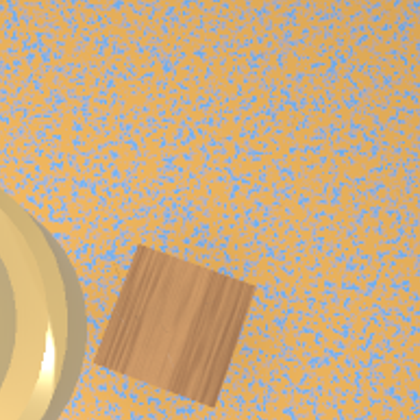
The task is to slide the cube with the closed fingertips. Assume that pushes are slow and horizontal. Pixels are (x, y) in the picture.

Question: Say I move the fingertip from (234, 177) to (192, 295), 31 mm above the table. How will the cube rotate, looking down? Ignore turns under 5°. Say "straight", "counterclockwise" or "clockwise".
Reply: straight
